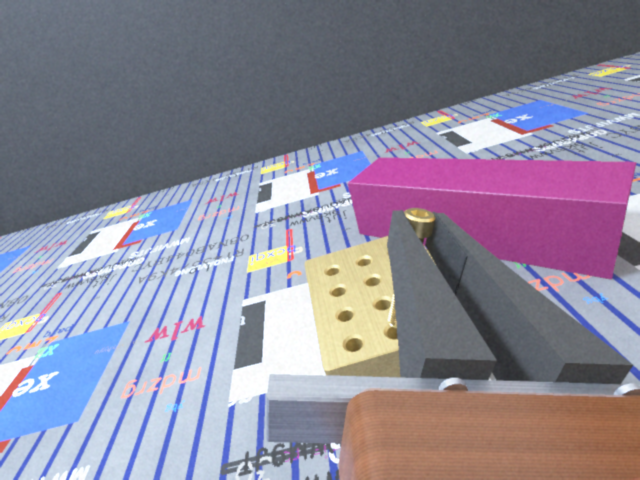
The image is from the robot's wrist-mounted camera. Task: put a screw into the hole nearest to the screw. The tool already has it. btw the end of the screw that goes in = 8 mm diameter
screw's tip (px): x=396, y=322
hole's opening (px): x=394, y=330
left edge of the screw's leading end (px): x=388, y=322
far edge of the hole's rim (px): x=393, y=324
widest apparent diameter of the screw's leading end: 17 px
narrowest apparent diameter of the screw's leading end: 10 px
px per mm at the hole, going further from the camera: 1.5
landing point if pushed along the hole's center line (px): x=399, y=339
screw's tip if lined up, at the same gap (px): x=391, y=314
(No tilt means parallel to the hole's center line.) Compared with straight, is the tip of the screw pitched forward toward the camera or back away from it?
The tip is pitched forward toward the camera.
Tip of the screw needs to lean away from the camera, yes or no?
Yes
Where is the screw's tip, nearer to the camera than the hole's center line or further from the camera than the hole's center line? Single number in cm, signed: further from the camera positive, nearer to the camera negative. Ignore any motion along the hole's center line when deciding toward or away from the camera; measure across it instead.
-0.6
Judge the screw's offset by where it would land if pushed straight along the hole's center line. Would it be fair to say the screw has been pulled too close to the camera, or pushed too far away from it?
pulled
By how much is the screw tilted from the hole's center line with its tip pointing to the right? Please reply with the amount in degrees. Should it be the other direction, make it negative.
-18.4
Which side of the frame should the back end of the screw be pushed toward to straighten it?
Left
